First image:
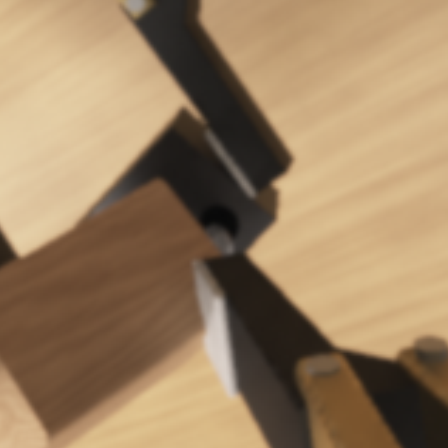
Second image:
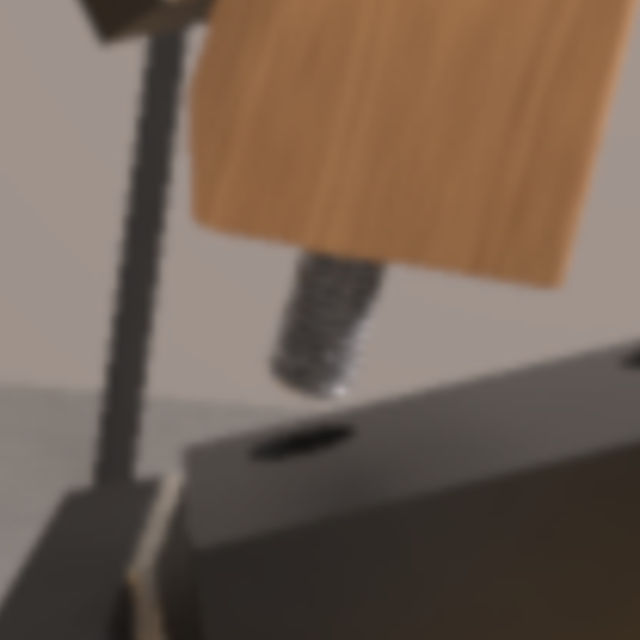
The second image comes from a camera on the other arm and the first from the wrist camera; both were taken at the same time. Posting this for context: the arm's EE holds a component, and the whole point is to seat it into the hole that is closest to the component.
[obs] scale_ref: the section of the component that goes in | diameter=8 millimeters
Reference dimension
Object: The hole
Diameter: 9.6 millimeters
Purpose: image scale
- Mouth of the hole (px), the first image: x=219, y=224
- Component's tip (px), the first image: x=218, y=241
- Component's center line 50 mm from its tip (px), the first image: x=69, y=337
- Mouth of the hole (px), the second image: x=301, y=442
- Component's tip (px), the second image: x=309, y=376
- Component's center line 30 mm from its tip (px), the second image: x=400, y=60
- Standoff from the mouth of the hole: 5 mm
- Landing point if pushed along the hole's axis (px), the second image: x=318, y=433
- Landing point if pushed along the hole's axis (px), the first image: x=220, y=234
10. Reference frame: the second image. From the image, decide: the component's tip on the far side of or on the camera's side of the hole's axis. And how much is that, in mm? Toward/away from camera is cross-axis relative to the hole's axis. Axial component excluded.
Far side, 2 mm
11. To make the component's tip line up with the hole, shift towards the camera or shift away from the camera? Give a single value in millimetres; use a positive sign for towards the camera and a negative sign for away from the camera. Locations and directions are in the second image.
2
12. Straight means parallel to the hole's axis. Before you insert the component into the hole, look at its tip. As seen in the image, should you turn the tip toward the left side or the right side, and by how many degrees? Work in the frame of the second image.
The right side, 22.8 degrees
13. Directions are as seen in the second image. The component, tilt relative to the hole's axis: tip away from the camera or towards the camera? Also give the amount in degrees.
Away, 18.3°
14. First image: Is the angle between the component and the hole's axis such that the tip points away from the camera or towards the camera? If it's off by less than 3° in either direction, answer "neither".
Towards
